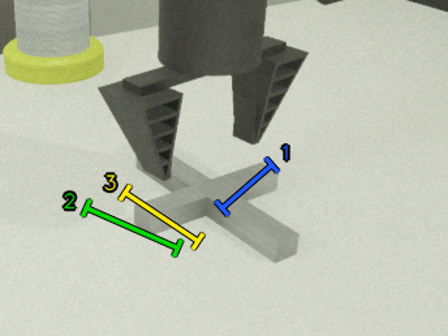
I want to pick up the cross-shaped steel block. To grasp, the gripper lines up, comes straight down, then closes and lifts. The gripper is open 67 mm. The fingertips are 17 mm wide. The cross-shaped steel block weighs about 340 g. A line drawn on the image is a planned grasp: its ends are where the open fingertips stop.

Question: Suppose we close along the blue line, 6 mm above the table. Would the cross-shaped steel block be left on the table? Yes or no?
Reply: Yes
